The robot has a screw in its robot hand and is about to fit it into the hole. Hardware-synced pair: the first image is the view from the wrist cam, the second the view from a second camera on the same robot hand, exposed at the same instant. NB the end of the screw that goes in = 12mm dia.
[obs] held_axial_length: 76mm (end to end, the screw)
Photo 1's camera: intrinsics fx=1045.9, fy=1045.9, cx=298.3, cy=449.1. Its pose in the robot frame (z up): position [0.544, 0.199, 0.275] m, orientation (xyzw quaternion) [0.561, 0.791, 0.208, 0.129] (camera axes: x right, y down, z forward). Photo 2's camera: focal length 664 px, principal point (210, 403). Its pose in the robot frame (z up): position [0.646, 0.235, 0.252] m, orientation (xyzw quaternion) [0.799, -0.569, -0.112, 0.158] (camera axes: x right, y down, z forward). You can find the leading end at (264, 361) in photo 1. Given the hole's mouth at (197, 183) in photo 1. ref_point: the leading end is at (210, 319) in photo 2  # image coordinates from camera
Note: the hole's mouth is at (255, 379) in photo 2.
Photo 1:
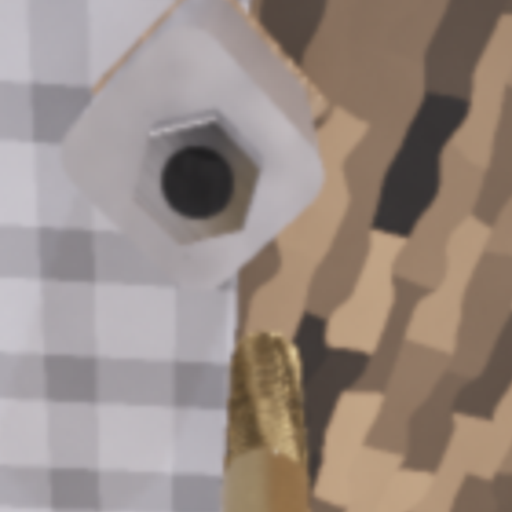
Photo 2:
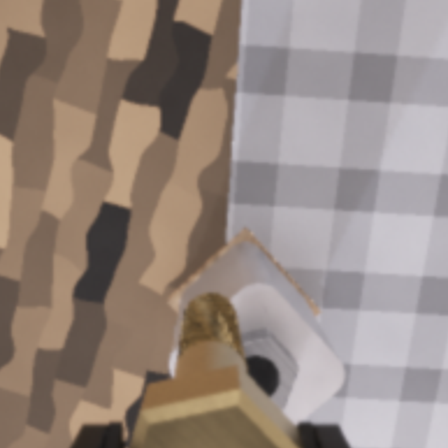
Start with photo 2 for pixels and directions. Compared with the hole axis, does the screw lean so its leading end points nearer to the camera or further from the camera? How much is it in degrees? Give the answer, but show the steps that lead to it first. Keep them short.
If it were straight, the screw would be seen about 15° from end-on
It's seen about 13° from end-on
Its tail end leans 15 - 13 = 2° nearer to the camera, so its leading end points further from the camera
Answer: 2° further

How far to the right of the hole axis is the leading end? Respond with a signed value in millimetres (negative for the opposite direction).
-8.8

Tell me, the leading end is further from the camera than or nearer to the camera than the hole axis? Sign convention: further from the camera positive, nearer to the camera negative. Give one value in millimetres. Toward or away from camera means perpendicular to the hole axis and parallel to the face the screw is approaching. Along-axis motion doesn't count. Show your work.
Photo 2: leading end at (210, 319), hole at (255, 379)
Photo 1: leading end at (264, 361), hole at (197, 183)
Let g be the gap along the axis, d the offset away from photo 2's camera, and s the offset to the right in photo 2
s ≈ -8.8 mm
In photo 2 it looks -14.5 mm out along the axis: 0.35 g + 0.93 d + 0.07 s = -14.5
In photo 1 it looks 25.7 mm out along the axis: 0.25 g - 0.9 d + 0.36 s = 25.7
Solving: g = 26.2 mm, d = -24.8 mm
Answer: -24.8

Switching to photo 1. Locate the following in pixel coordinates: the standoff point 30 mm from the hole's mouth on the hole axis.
(186, 232)

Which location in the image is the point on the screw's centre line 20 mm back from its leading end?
(264, 417)

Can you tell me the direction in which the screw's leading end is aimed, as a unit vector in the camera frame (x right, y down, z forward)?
[-0.03, -0.50, 0.87]

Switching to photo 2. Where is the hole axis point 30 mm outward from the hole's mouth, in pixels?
(263, 425)

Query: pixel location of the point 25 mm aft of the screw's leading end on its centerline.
(210, 351)

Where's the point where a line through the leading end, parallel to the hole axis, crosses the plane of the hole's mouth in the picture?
(210, 291)

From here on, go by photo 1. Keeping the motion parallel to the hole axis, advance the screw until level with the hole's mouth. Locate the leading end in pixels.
(264, 306)
